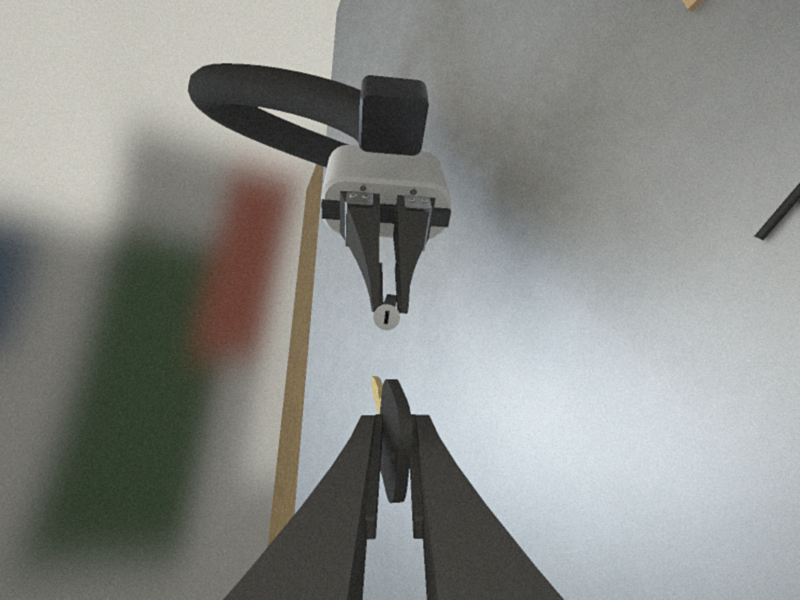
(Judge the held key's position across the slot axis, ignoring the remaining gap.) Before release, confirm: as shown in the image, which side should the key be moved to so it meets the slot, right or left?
Left
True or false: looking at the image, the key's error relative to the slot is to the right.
True
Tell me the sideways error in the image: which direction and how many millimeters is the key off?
Right, 2 mm
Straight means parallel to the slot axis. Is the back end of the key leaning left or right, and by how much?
Right, 14°
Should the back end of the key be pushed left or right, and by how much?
Left, 14°
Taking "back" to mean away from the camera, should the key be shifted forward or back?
forward
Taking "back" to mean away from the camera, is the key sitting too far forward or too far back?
too far back
